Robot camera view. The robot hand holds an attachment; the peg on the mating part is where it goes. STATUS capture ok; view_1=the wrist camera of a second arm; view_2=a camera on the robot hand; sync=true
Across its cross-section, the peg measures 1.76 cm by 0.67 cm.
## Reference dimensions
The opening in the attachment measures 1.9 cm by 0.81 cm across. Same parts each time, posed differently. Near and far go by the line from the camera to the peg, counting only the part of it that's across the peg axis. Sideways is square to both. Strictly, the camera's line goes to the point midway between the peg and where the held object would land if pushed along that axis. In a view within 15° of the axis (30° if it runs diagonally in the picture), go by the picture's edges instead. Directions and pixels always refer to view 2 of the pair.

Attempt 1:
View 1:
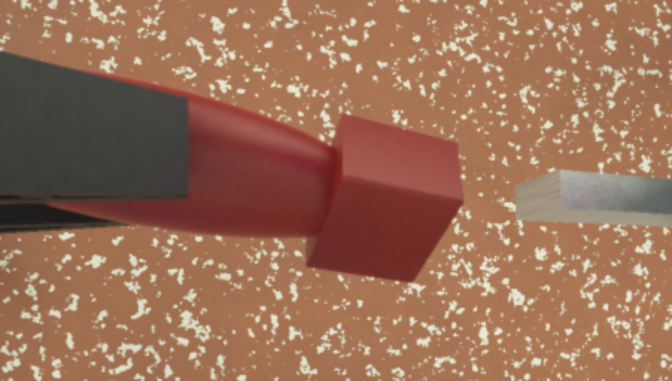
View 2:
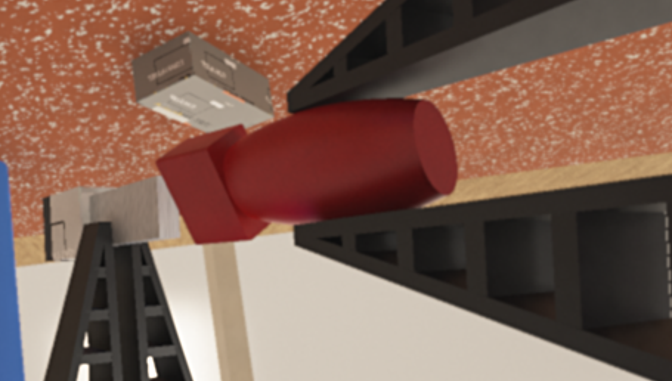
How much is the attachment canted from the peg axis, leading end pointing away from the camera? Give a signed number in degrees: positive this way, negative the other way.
-8
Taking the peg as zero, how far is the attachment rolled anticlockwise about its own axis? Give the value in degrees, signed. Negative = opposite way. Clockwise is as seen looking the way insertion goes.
30
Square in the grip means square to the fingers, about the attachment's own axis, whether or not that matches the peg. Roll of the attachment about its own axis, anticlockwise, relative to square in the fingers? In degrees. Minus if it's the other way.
30
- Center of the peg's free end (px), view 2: (168, 206)
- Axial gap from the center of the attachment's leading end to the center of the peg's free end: 1.94 cm

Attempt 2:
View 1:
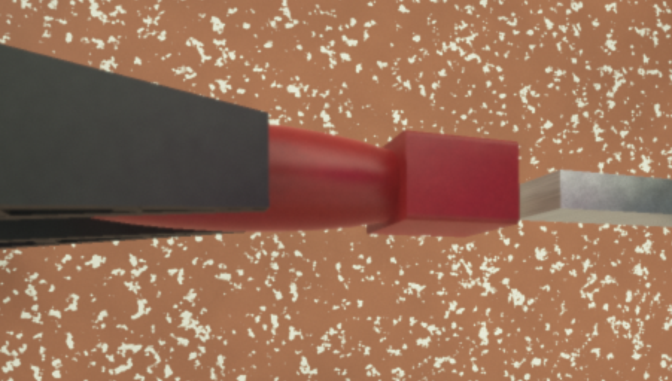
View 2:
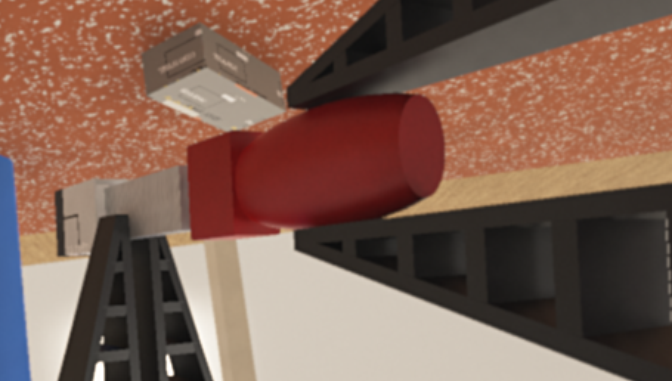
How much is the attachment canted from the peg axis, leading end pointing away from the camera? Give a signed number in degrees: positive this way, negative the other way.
0
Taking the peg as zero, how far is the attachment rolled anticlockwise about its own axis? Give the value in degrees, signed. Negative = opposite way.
0
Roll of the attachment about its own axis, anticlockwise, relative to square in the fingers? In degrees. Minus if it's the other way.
0
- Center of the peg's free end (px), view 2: (190, 197)
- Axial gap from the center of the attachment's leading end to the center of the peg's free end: 0.95 cm

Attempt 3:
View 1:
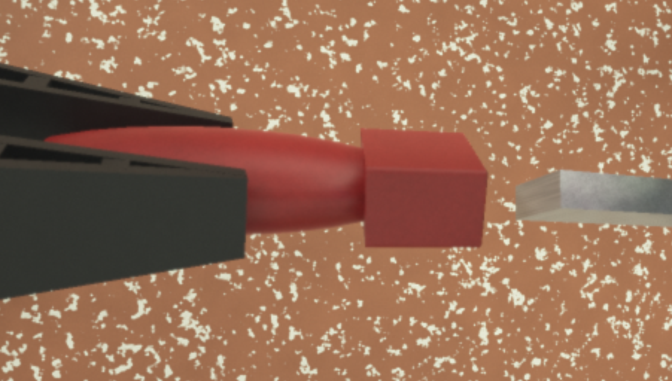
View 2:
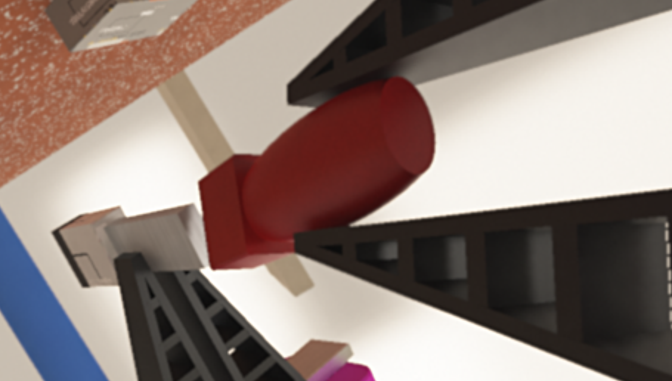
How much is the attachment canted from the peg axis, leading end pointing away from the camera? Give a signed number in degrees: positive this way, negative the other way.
5
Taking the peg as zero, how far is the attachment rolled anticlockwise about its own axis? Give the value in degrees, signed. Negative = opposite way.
-28
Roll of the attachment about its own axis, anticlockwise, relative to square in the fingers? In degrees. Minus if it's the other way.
1
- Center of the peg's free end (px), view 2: (199, 235)
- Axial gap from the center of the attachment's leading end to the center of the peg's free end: 1.22 cm

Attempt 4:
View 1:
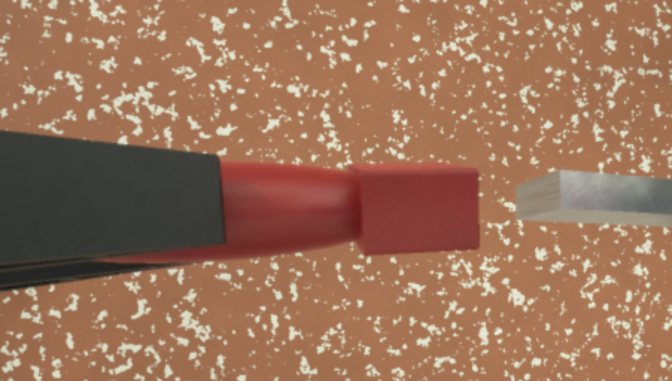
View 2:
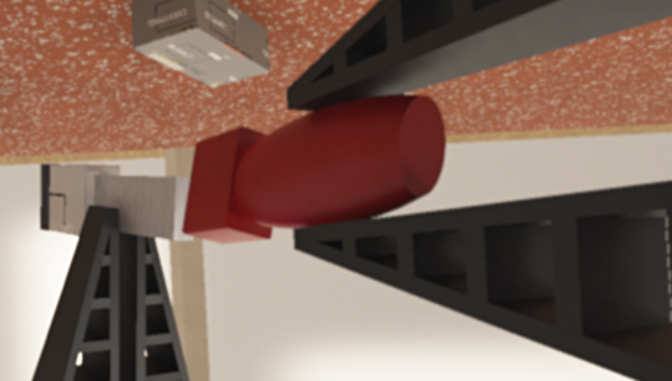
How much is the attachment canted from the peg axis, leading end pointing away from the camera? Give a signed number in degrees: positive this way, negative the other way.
4
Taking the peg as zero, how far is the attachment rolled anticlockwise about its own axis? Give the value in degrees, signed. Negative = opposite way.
-14
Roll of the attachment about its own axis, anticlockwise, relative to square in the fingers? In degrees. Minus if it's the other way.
-14
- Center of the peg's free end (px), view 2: (184, 208)
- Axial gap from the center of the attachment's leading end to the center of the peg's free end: 1.28 cm

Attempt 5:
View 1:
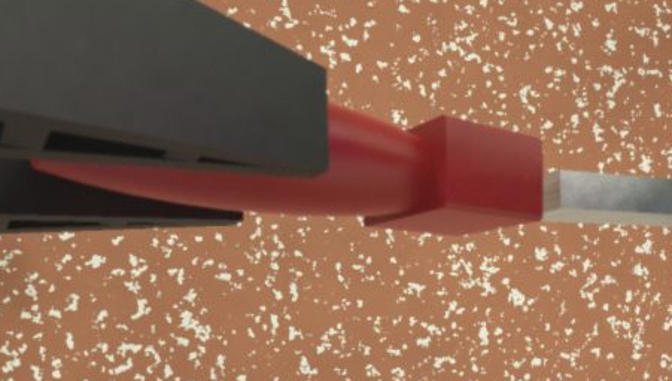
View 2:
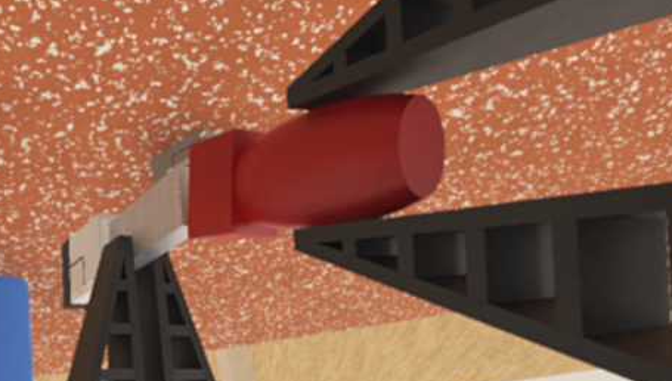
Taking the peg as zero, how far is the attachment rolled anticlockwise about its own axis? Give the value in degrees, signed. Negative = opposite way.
2
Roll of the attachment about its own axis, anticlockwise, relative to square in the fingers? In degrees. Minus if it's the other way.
-5
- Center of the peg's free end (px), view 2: (190, 196)
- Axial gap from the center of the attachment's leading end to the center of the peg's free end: 0.95 cm
